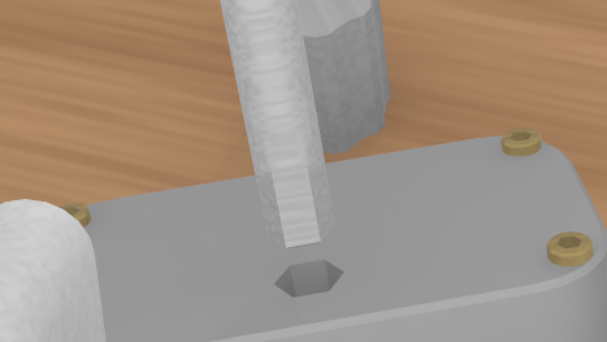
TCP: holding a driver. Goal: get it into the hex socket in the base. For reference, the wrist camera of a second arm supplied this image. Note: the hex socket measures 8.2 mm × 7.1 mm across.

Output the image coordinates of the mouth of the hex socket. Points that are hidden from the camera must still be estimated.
(309, 278)
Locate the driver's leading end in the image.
(302, 233)
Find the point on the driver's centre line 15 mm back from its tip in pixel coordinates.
(280, 114)
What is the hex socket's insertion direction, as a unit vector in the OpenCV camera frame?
[0.11, 0.88, 0.46]
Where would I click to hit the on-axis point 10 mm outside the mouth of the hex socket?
(295, 202)
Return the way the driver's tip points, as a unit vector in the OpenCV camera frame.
[0.11, 0.88, 0.46]
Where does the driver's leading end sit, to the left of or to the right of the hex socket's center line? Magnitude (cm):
0.02 cm right
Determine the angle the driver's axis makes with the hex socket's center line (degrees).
0
